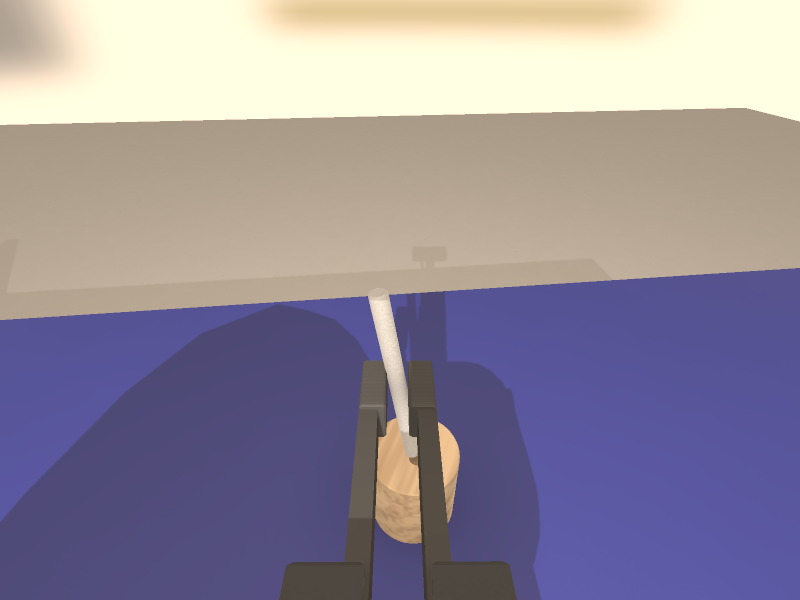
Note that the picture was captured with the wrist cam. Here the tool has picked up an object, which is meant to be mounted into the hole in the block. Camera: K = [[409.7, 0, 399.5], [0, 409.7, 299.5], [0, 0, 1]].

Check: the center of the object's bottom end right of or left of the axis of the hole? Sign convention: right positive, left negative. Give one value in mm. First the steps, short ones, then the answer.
Tip at (412, 451), hole at (417, 457)
Gap along the axis ≈ 8.3 mm
Pushed straight in, it lands at (412, 465)
Its miss has a component of 4.5 px left
Scale that way ≈ 2.72 px/mm
Offset = 4.5 / 2.72 = 1.7 mm
So: -1.7
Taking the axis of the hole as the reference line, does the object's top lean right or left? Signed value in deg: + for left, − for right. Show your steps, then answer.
Tip at (412, 451)
50 mm back along its center line: (389, 345)
If it were straight, that would be at (416, 346)
The difference has a component of 26.9 px left
At about 3.52 px/mm, that's 26.9 / 3.52 = 7.6 mm
Its top leans asin(7.6 / 50) = 9° that way, so its tip points right
So: 9
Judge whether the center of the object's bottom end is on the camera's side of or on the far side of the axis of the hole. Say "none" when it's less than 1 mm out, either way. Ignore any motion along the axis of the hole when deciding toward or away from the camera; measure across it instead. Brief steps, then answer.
Tip at (412, 451), hole at (417, 457)
Gap along the axis ≈ 8.3 mm
Pushed straight in, it lands at (412, 465)
Its miss has a component of 7.6 px towards the camera
Scale that way ≈ 2.45 px/mm
Offset = 7.6 / 2.45 = 3.1 mm
So: camera's side
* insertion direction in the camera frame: [0.00, 0.81, 0.58]
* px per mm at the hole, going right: 2.7
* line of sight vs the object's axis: 35 deg
